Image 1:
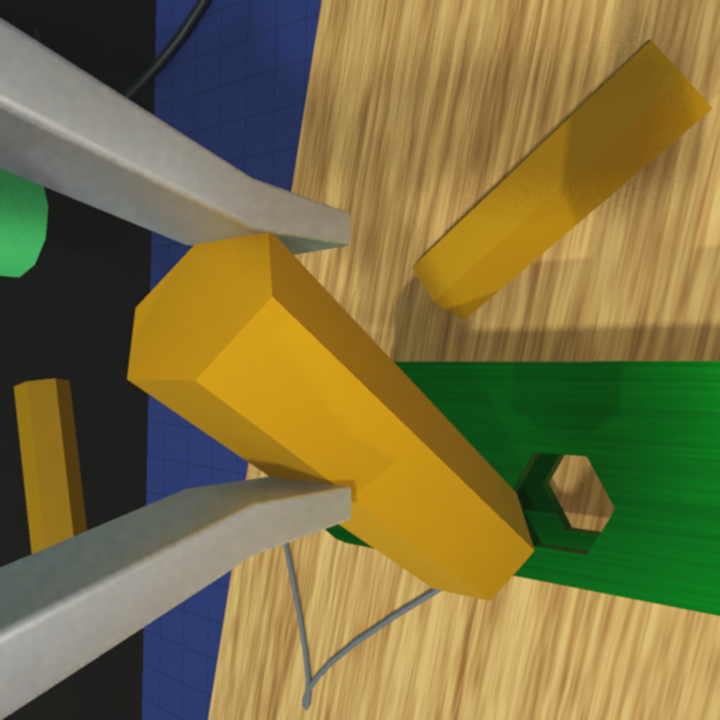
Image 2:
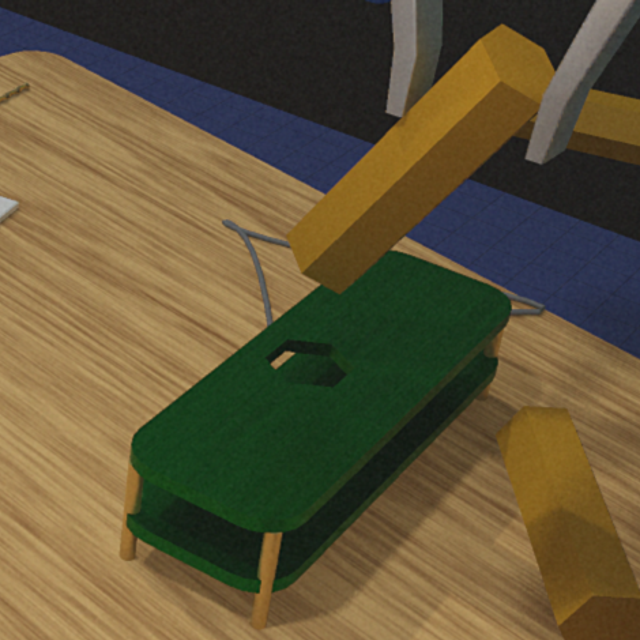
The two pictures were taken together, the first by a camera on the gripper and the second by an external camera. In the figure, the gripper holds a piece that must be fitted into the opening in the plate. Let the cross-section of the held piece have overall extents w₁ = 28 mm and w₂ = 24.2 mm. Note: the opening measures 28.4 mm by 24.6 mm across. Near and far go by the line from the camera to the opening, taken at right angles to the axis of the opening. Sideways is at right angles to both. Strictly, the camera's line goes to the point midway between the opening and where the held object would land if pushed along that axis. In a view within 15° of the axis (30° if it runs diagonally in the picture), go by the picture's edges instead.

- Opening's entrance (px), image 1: (559, 502)
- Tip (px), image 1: (475, 540)
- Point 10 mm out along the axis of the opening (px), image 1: (543, 508)
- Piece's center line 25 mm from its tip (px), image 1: (423, 496)
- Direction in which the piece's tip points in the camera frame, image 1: [0.52, 0.52, 0.67]
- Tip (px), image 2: (323, 255)
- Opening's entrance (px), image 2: (309, 362)
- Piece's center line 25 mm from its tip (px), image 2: (373, 208)
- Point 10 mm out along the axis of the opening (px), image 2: (314, 336)
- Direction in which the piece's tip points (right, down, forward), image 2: [-0.46, 0.51, 0.73]
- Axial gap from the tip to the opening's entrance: 35.4 mm
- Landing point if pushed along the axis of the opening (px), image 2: (307, 351)
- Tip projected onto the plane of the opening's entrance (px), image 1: (540, 514)

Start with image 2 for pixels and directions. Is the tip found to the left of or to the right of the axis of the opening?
Left

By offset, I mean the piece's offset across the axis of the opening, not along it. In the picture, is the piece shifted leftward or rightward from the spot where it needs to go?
It's shifted leftward.

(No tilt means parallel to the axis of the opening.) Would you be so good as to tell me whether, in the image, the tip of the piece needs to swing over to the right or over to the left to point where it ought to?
It needs to swing 28° over to the right.

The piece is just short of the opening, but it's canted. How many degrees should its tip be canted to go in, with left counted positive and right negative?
-28°

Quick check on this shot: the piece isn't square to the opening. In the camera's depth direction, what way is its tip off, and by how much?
Away from the camera, 14°

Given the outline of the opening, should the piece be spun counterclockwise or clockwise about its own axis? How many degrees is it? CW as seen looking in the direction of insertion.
0 degrees

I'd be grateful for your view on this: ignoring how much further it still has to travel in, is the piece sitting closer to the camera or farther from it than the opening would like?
farther

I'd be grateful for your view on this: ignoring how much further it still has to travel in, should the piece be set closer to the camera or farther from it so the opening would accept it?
closer

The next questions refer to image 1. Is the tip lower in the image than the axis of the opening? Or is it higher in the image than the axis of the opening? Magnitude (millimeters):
1.0 mm lower
